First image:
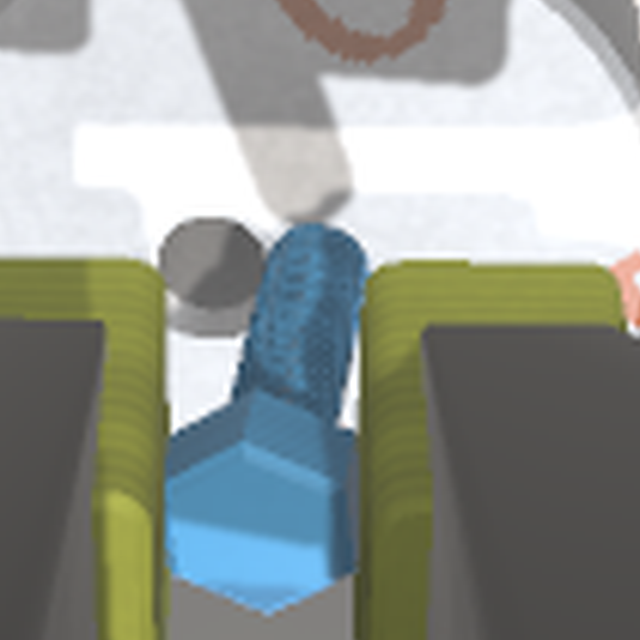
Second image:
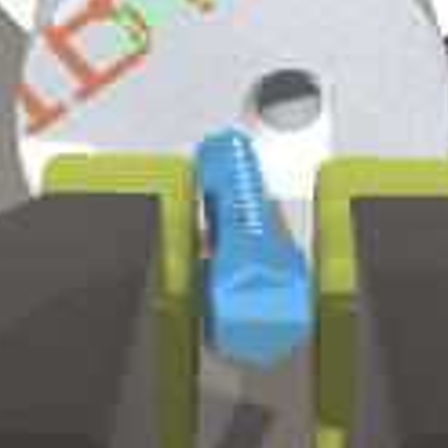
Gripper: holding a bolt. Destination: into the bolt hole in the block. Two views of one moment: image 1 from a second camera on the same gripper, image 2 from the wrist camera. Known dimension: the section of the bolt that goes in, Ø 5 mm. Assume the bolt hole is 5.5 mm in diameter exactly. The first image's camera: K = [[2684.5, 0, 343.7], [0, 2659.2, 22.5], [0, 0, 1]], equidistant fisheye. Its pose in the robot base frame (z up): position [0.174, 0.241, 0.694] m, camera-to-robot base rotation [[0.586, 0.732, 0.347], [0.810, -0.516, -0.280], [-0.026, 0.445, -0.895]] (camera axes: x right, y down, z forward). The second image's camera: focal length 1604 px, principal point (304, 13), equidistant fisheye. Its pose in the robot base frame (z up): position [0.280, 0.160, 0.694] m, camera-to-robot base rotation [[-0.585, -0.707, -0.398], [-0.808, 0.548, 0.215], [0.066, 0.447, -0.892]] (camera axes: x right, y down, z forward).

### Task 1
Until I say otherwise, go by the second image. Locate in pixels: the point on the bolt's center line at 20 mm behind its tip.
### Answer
(257, 306)
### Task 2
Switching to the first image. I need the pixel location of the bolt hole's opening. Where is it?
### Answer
(210, 274)
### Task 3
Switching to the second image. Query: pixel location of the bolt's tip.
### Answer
(224, 154)
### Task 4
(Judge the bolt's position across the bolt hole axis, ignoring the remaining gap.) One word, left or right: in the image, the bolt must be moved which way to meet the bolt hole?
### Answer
right
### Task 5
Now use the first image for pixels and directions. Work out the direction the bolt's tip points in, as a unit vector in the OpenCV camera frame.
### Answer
[0.11, -0.44, 0.89]
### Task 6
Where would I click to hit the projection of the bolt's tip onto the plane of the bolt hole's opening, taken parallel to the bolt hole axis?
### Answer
(321, 236)
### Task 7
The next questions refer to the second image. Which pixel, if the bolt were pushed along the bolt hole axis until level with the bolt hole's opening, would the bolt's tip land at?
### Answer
(223, 137)
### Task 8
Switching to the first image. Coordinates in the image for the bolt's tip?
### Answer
(319, 265)
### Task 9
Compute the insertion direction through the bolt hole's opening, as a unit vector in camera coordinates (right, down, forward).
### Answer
[0.03, -0.44, 0.90]
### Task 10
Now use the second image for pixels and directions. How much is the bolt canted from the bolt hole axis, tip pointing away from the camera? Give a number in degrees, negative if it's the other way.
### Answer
0
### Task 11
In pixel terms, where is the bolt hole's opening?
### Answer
(290, 110)
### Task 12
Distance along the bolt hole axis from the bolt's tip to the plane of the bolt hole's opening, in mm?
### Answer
2.7 mm
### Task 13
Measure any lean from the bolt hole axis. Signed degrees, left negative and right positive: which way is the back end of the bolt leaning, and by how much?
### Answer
+5°
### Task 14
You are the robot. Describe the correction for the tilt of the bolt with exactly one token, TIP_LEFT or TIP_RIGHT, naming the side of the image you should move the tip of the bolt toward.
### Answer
TIP_RIGHT
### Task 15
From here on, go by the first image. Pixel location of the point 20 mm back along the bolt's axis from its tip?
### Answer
(259, 514)
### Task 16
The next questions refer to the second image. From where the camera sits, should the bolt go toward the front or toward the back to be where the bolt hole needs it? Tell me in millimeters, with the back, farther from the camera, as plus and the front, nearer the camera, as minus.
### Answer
-2.0 mm
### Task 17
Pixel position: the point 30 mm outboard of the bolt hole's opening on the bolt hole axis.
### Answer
(317, 343)
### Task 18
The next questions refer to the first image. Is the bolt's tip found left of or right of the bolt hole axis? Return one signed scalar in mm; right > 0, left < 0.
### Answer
5.1
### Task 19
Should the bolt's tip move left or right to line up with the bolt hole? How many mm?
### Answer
left, 5.1 mm
